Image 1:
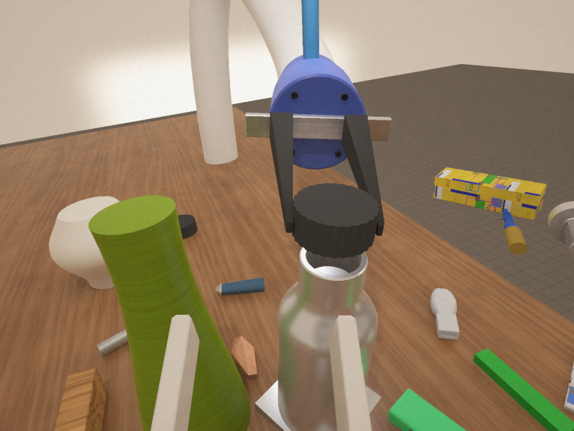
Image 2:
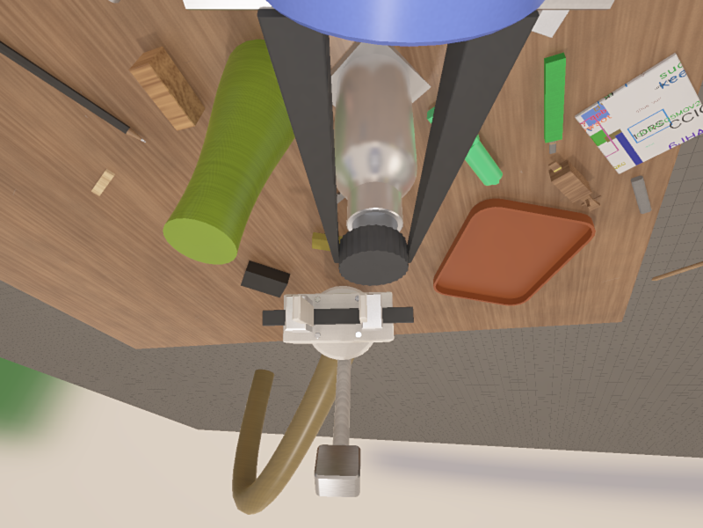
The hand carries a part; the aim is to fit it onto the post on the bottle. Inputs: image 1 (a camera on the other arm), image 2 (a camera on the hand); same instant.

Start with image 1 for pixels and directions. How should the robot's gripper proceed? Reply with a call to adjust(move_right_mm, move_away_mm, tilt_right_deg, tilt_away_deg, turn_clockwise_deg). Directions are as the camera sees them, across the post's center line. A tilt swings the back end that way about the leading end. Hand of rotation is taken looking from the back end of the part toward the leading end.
adjust(1.4, -0.5, -1, -1, 0)
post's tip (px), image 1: (333, 256)
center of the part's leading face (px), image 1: (332, 232)
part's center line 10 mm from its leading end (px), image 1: (334, 213)
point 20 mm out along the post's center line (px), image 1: (337, 219)
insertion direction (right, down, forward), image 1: [-0.01, 0.83, 0.55]
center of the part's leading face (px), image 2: (372, 245)
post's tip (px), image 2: (374, 226)
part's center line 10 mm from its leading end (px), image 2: (373, 261)
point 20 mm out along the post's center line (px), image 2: (375, 258)
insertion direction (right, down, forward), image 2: [0.02, -0.88, 0.48]
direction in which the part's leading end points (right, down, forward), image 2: [0.00, -0.87, 0.50]
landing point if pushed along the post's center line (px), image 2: (372, 225)
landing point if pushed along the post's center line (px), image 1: (330, 255)
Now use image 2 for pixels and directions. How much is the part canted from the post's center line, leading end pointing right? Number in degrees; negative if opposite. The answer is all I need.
-1
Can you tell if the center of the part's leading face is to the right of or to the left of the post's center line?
left
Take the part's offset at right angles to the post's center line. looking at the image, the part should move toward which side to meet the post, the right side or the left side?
the right side
